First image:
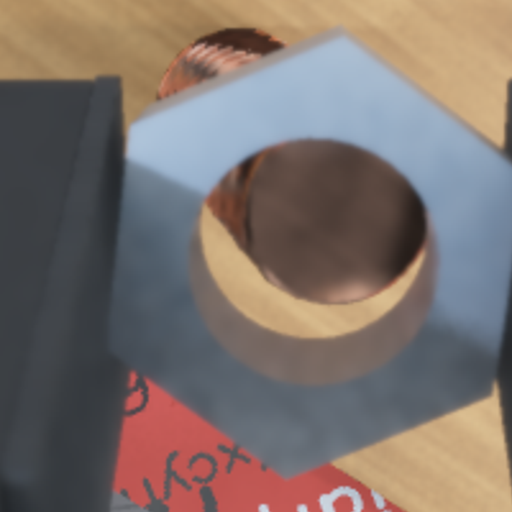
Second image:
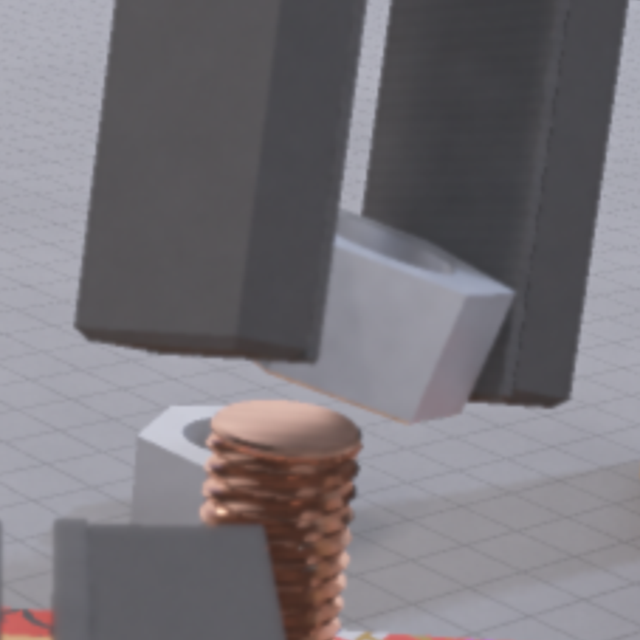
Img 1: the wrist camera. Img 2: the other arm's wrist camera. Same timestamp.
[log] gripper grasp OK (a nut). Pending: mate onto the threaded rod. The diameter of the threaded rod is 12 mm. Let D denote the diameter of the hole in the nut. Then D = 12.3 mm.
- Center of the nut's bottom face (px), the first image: [314, 227]
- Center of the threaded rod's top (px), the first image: [343, 211]
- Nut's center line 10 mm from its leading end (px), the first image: [314, 262]
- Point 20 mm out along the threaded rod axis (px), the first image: [464, 326]
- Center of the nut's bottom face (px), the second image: [324, 367]
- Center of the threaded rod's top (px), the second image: [286, 423]
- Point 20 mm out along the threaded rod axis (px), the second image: [316, 160]
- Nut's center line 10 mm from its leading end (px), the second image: [377, 243]
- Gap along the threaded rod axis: 4 mm
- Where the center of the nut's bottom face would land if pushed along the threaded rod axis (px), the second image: [318, 419]
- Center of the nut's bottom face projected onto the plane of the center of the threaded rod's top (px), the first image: [294, 207]
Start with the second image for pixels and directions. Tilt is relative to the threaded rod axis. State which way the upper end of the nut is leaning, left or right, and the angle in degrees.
Right, 16 degrees
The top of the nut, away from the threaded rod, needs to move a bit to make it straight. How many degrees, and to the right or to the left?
16° to the left
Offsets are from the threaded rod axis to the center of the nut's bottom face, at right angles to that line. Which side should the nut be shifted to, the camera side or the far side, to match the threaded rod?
The camera side, 2 mm.
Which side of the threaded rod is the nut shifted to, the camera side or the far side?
The far side, 2 mm.
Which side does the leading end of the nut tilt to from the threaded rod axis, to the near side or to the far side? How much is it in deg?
6° to the near side
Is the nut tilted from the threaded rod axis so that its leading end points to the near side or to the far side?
Near side
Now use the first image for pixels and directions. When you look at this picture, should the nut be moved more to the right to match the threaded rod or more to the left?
right
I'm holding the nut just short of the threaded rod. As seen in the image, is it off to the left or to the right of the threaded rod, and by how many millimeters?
To the left, 3 mm
